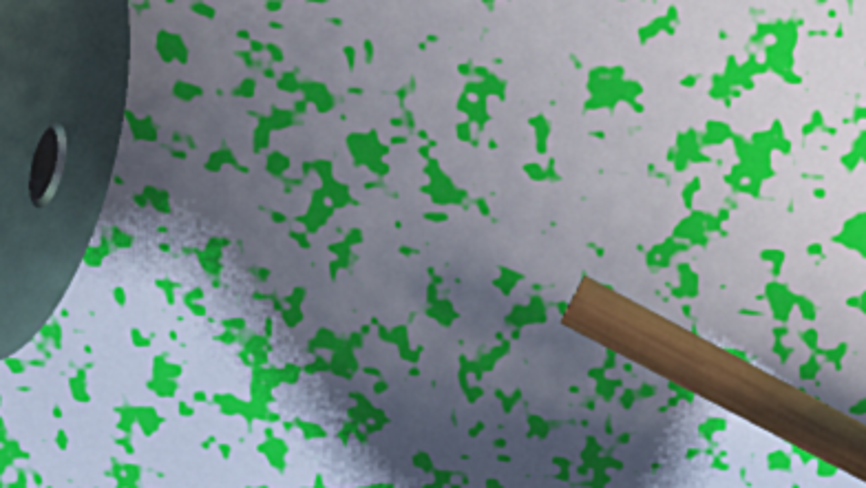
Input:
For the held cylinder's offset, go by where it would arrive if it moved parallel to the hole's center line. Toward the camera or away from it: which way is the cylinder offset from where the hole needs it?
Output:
Away

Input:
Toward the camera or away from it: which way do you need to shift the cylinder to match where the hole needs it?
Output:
Toward

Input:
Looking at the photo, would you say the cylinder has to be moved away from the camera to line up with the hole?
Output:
No

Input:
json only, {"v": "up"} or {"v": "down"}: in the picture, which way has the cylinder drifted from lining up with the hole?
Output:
{"v": "up"}

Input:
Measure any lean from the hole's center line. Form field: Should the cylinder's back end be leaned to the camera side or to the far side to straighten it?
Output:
The back end should be leaned 4° to the camera side.

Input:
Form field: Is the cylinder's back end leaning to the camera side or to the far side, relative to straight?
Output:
The back end leans 4° to the far side.

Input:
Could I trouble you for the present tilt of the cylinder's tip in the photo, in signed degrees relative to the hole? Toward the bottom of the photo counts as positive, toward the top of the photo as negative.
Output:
-12°

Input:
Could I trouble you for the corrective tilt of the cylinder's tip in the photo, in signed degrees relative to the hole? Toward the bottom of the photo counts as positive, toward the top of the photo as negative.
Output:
+12°

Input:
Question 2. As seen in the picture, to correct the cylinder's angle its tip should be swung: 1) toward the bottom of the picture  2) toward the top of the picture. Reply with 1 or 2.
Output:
1
